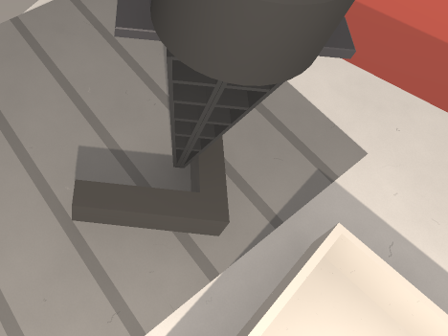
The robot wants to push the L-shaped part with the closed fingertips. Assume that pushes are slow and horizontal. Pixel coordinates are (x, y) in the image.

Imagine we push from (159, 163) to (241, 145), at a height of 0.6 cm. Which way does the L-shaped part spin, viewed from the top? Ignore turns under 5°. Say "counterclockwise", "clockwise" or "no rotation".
clockwise
